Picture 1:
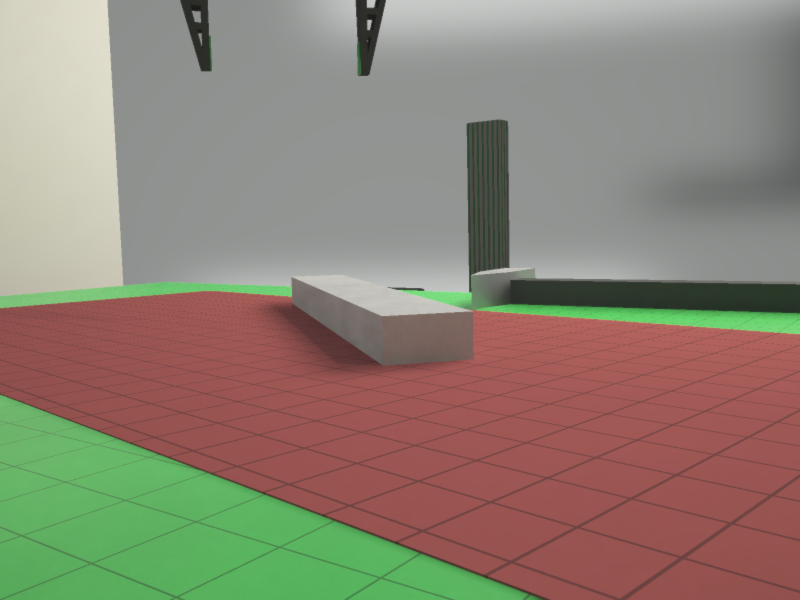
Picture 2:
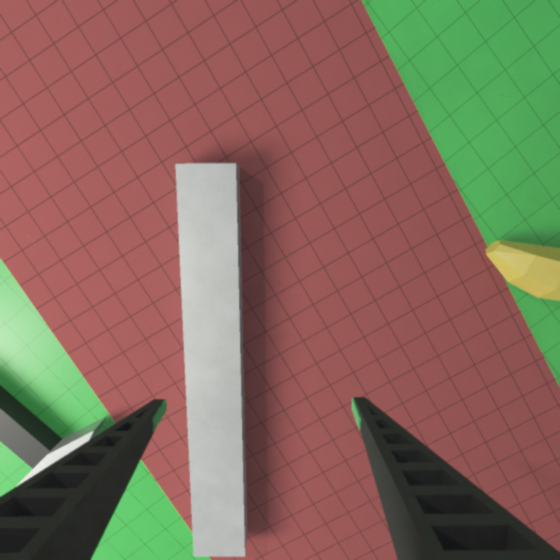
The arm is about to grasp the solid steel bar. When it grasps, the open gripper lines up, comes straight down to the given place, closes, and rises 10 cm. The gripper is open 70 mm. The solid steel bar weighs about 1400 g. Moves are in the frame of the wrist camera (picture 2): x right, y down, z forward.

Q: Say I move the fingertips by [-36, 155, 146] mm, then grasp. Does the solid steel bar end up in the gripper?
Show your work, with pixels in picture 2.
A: Open fingertips: [173, 554] and [268, 553]
Their height above the table: 8 mm
Way in: clear.
Between the pads: nothing. They close 6 mm to the side of it.
Answer: No
